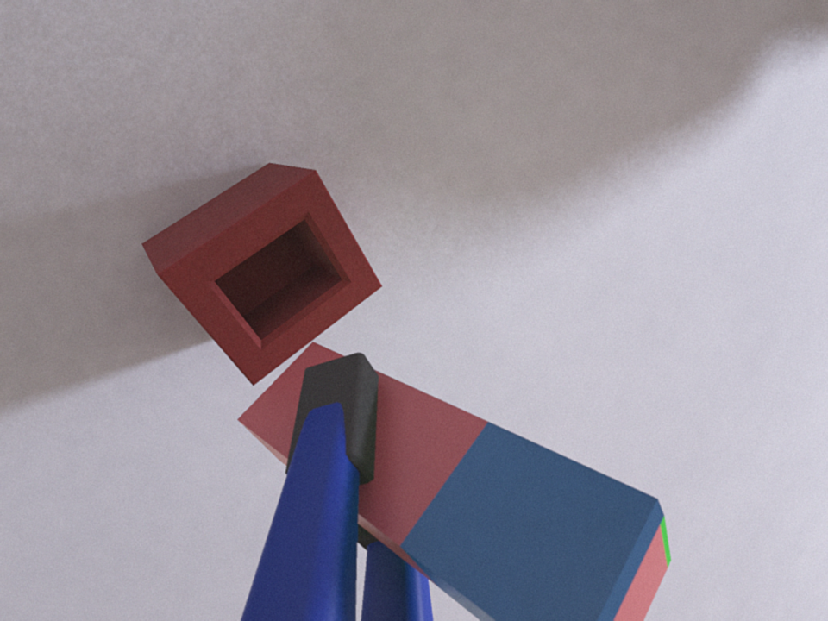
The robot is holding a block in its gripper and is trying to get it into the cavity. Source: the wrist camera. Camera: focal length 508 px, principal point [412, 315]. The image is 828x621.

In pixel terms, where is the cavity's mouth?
[284, 281]
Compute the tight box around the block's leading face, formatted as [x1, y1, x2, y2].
[241, 347, 337, 451]
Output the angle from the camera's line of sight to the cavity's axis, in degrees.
22°
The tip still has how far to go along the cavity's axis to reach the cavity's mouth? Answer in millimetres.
10 mm
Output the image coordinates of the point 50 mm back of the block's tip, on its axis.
[579, 576]
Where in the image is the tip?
[293, 399]
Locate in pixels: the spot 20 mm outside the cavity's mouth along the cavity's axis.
[330, 315]
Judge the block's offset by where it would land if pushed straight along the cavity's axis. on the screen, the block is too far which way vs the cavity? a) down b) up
a
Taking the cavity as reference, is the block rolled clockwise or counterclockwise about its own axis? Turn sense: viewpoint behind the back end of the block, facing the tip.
Counterclockwise
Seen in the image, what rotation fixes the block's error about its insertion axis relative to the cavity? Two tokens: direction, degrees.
clockwise 2
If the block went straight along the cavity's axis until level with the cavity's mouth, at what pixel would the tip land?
[274, 375]
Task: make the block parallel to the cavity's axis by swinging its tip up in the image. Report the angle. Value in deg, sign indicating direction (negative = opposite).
1
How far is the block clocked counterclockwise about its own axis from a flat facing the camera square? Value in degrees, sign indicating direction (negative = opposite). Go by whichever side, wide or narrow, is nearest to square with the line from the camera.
-13
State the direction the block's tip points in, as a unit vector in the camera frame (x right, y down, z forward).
[-0.70, -0.22, 0.68]
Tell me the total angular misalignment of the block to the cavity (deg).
13°
